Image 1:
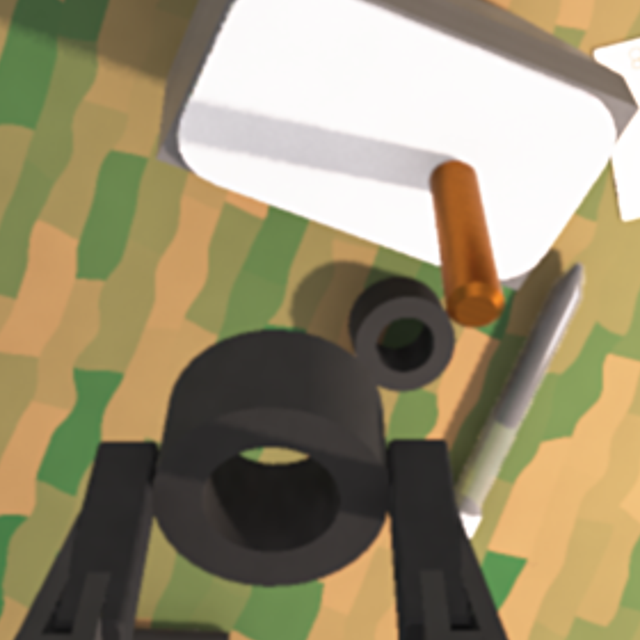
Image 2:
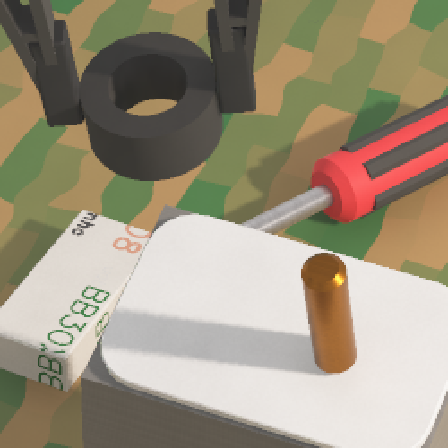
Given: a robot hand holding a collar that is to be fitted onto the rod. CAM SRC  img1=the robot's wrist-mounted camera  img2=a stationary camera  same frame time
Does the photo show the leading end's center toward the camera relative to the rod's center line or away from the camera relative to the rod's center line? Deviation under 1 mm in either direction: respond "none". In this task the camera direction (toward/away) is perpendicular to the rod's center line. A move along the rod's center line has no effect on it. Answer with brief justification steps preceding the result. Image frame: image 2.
Image 2: leading end at (156, 128), rod at (323, 268)
Image 1: leading end at (276, 415), rod at (476, 311)
Let g be the gap along the axis, d the offset away from image 2's camera, and s the offset to the right in image 2
s ≈ -30.7 mm
In image 2 it looks 35.1 mm out along the axis: 0.53 g + 0.85 d + 0.04 s = 35.1
In image 1 it looks 9.6 mm out along the axis: 0.67 g - 0.74 d + 0.05 s = 9.6
Solving: g = 37.8 mm, d = 19.2 mm
Final answer: Away
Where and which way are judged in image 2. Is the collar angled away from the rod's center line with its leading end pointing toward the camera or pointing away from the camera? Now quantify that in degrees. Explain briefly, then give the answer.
Leading end at (156, 128)
10 mm back along its center line: (150, 99)
If it were straight, that would be at (150, 102)
The difference has a component of 2.9 px away from the camera
At about 3.78 px/mm, that's 2.9 / 3.78 = 0.8 mm
Its tail end leans asin(0.8 / 10) = 5° that way, so its leading end points toward the camera
Final answer: 5° toward
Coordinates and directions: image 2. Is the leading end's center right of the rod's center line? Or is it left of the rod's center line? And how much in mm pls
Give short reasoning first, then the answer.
Leading end at (156, 128), rod at (323, 268)
Gap along the axis ≈ 38.1 mm
Pushed straight on, it lands at (177, 223)
Its miss has a component of 134.4 px left
Scale that way ≈ 4.38 px/mm
Offset = 134.4 / 4.38 = 30.7 mm
Final answer: 30.7 mm left
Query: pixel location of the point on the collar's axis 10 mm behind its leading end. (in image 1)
(272, 471)
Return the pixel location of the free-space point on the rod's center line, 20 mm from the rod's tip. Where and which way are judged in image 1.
(490, 398)
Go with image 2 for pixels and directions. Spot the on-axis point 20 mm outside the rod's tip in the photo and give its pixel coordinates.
(316, 221)
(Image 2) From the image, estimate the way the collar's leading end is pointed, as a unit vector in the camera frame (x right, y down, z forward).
[0.07, 0.59, 0.81]
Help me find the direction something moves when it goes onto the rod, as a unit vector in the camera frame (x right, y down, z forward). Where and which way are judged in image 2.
[0.08, 0.52, 0.85]
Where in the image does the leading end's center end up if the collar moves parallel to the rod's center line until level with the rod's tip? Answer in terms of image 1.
(287, 240)
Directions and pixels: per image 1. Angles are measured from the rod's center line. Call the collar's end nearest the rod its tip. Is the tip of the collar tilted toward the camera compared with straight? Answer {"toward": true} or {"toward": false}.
{"toward": false}
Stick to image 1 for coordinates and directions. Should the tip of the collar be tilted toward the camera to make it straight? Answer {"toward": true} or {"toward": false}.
{"toward": true}
